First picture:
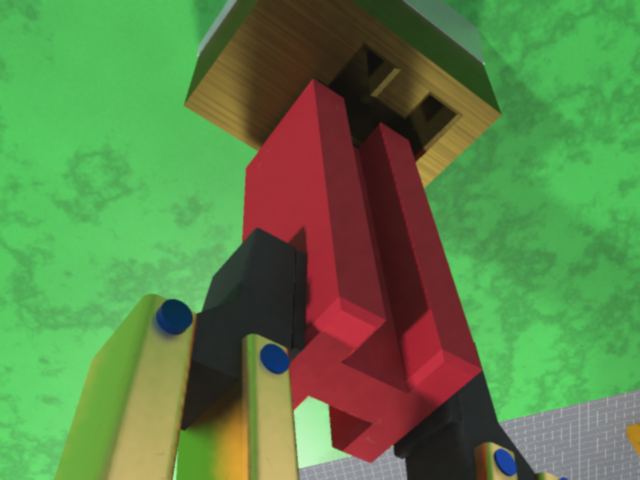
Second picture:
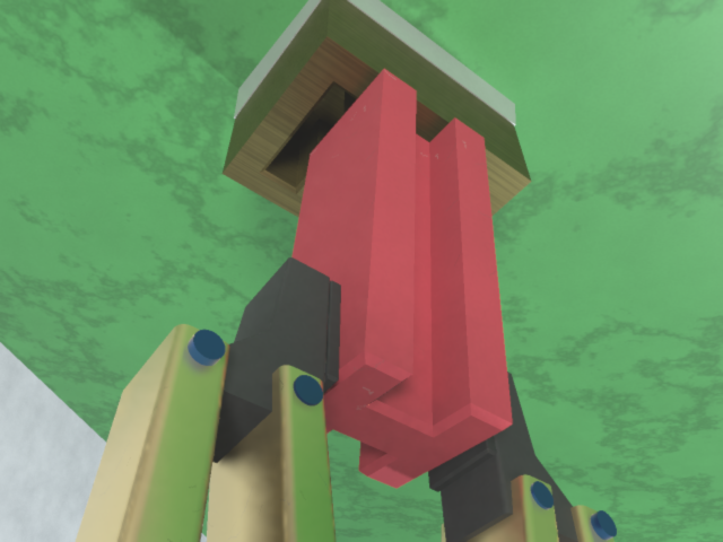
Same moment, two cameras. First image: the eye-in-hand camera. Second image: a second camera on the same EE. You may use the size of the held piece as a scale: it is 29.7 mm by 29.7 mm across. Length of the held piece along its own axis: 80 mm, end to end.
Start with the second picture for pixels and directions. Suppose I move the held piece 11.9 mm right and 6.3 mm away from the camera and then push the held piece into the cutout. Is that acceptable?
No. That move goes the wrong way. Swing the held piece's tail end 4° right and 4° towards the camera, pivoting on its tip. Move the held piece 11.9 mm left and 6.3 mm away from the camera. Then guide it straight in.
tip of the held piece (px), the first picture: (326, 152)
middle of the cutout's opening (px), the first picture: (372, 126)
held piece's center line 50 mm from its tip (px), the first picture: (342, 278)
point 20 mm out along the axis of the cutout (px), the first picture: (377, 172)
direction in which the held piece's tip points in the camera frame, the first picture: [-0.06, -0.60, 0.80]
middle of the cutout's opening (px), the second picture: (347, 162)
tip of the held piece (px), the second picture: (395, 142)
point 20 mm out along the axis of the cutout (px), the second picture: (346, 212)
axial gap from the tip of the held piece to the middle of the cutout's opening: 1.5 mm
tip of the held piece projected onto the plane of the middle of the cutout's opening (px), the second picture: (395, 139)
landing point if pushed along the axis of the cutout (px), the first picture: (326, 148)
